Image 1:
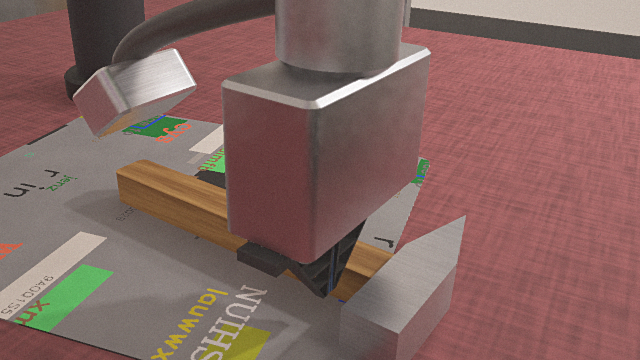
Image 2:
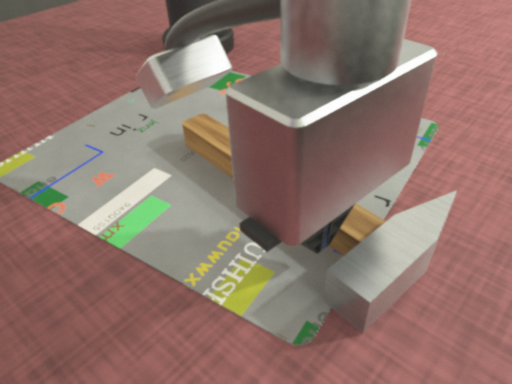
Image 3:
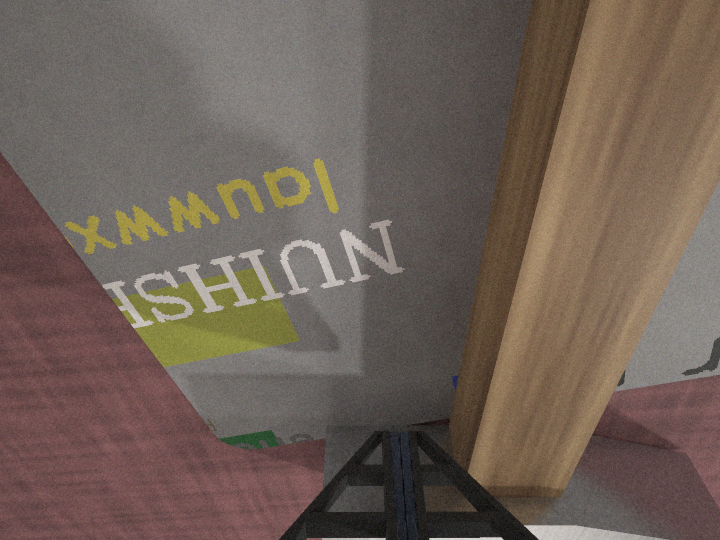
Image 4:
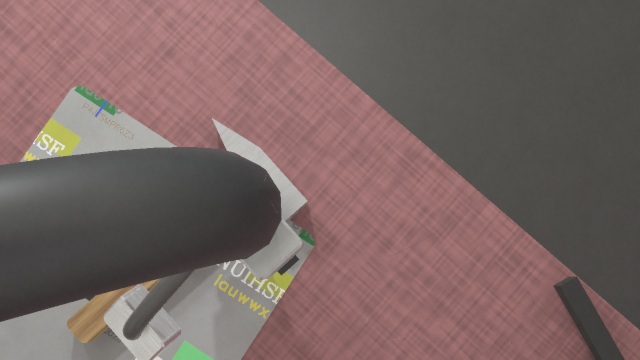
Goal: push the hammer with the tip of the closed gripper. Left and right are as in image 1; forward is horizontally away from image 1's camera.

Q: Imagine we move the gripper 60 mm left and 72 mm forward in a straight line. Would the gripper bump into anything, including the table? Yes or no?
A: Yes
